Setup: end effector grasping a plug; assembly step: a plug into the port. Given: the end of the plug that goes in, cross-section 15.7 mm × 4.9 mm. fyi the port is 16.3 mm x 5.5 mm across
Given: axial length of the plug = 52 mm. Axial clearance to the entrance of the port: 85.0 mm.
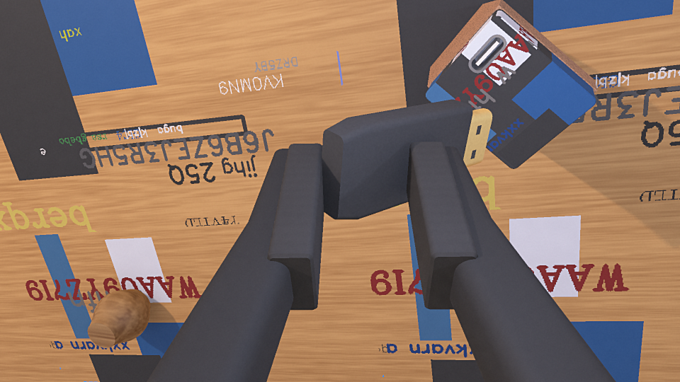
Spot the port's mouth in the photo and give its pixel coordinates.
(487, 54)
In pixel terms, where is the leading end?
(480, 136)
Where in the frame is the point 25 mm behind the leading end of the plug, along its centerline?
(419, 152)
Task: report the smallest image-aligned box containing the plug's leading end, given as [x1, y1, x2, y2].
[469, 108, 492, 163]
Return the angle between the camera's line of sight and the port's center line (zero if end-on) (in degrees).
16
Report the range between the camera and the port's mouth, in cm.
21.3 cm
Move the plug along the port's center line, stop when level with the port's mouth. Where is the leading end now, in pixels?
(500, 51)
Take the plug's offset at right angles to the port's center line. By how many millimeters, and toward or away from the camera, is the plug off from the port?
2.2 mm toward the camera.
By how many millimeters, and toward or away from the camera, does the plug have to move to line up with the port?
2.2 mm away from the camera.
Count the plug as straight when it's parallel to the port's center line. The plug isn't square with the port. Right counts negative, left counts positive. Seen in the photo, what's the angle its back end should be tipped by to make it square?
-33°
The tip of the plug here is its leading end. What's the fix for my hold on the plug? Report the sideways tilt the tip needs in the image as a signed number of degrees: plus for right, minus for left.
-33°
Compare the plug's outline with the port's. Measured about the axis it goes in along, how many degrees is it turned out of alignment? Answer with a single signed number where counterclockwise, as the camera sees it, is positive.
+35 degrees
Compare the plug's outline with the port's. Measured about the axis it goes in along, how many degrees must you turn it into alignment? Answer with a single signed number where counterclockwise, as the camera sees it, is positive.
-35 degrees
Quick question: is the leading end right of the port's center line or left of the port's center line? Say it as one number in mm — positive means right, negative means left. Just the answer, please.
+5.1
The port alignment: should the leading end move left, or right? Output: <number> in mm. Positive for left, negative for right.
+5.1
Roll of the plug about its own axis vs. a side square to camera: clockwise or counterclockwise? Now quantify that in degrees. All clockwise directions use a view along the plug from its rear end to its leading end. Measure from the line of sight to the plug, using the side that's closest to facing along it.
31° clockwise
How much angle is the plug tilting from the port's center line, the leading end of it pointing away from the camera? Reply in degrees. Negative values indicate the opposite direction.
+6
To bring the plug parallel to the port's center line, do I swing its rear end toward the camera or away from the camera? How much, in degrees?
6° away
